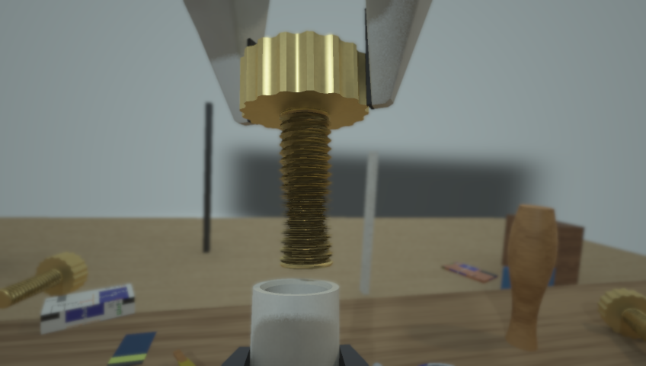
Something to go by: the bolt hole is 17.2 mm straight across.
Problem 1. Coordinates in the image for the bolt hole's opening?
[296, 285]
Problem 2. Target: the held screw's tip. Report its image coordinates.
[306, 265]
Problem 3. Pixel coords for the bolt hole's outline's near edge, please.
[295, 293]
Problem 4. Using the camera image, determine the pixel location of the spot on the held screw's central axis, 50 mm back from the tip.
[305, 97]
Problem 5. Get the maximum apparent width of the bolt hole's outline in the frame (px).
64 px
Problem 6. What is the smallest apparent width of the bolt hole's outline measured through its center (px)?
13 px
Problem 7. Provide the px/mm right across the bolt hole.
3.7
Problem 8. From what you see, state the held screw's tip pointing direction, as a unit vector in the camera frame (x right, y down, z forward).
[0.01, 1.00, -0.10]
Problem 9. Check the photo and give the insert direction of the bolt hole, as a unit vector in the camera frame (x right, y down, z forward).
[-0.01, 0.99, -0.13]
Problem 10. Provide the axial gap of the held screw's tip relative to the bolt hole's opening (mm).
4.8 mm
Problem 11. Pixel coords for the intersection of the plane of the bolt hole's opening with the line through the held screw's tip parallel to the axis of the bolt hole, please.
[306, 282]
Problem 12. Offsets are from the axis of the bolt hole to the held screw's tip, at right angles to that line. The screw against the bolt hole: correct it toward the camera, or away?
toward the camera
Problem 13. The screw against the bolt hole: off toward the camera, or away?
away
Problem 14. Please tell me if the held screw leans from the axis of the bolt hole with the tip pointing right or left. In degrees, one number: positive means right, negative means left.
1.6
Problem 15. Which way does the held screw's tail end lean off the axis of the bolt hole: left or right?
Left
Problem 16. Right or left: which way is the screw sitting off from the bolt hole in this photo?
right
